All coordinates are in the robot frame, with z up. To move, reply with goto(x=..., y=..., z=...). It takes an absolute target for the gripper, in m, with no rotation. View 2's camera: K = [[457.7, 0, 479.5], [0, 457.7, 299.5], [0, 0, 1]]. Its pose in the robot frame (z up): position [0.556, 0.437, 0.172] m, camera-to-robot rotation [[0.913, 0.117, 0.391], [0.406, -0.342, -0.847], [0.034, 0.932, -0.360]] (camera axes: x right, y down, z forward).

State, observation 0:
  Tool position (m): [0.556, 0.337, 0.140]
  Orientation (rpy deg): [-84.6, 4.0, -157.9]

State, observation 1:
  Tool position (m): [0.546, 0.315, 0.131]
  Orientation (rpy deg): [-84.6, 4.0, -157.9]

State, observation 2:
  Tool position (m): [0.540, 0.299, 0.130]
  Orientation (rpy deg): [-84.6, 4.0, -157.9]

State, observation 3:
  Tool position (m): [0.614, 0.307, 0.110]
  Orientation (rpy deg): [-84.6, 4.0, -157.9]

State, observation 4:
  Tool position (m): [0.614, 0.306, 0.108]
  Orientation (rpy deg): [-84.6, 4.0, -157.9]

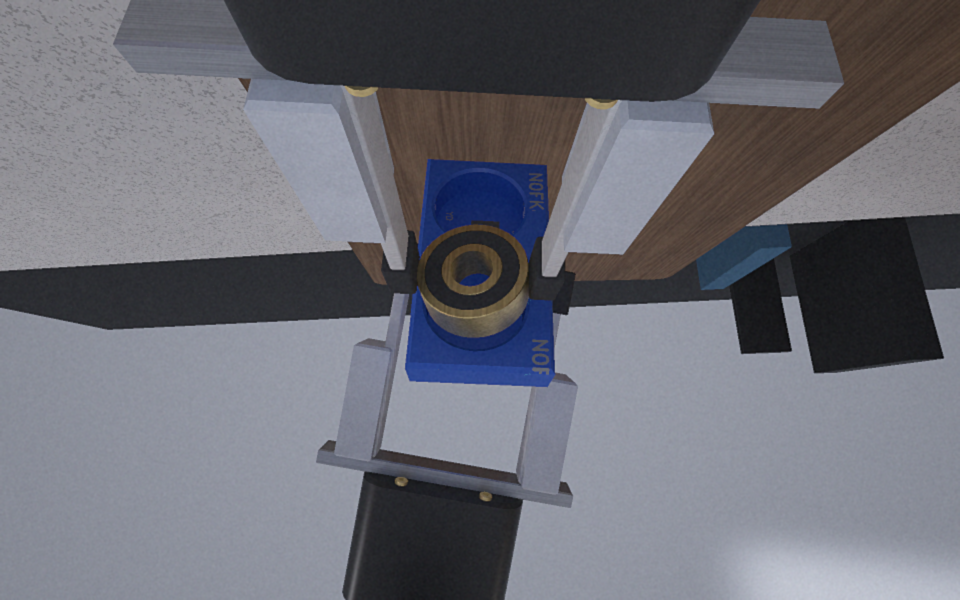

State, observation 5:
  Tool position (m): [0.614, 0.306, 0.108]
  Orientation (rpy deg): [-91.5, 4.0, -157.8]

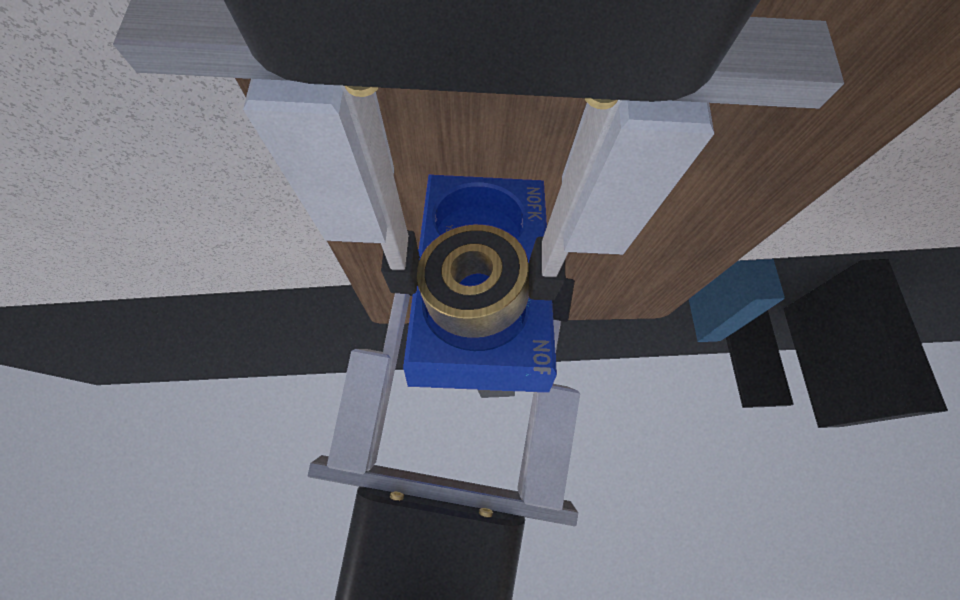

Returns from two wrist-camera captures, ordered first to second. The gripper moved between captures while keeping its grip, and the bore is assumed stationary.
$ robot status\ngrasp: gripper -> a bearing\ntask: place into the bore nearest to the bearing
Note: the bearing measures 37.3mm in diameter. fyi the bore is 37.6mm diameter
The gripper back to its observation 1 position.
goto(x=0.546, y=0.315, z=0.131)
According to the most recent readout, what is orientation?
[-91.5, 4.0, -157.8]
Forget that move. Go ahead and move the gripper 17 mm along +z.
goto(x=0.614, y=0.306, z=0.125)
